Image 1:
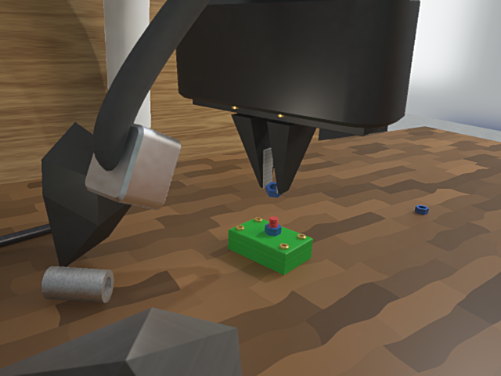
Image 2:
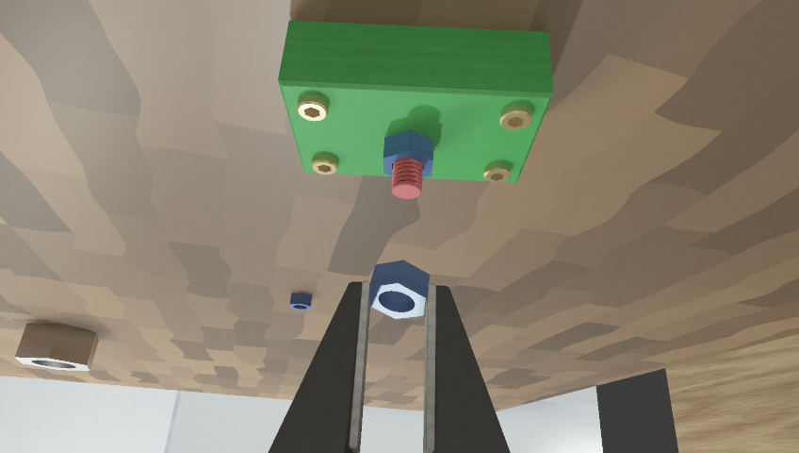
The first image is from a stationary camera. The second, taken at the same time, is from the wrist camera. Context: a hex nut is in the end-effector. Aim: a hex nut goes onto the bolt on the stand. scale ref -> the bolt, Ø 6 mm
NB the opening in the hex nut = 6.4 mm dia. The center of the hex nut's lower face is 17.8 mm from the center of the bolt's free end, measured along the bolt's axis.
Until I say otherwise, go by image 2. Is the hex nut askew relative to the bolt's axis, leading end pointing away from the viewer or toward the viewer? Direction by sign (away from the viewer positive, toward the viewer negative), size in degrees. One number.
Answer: 15

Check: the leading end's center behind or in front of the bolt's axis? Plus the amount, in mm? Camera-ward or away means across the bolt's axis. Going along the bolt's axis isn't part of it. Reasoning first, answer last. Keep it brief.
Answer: Image 2: leading end at (402, 277), bolt at (406, 192)
Image 1: leading end at (274, 193), bolt at (273, 218)
Let g be the gap along the axis, d the offset away from image 2's camera, and s the offset to the right in image 2
s ≈ 0.0 mm
In image 2 it looks 15.0 mm out along the axis: 0.87 g + 0.49 d = 15.0
In image 1 it looks -0.7 mm across the axis (right is positive): 0.59 d - 0.8 s = -0.7
Solving: g = 17.9 mm, d = -1.2 mm
Answer: 1.2 mm in front

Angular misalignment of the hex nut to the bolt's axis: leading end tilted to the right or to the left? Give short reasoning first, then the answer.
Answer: Leading end at (402, 277)
10 mm back along its center line: (390, 326)
If it were straight, that would be at (399, 334)
The difference has a component of 8.8 px to the left
At about 6.03 px/mm, that's 8.8 / 6.03 = 1.5 mm
Its tail end leans asin(1.5 / 10) = 9° that way, so its leading end points to the right
Answer: Right
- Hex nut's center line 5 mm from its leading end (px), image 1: (274, 186)
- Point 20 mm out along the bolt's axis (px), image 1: (275, 189)
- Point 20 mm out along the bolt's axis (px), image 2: (401, 291)
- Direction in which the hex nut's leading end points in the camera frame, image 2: [0.19, -0.74, 0.65]
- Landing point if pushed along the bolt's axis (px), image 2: (406, 189)
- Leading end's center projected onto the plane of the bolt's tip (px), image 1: (272, 218)

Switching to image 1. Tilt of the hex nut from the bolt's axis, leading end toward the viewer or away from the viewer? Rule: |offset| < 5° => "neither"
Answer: Away

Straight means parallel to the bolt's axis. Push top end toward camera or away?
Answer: away
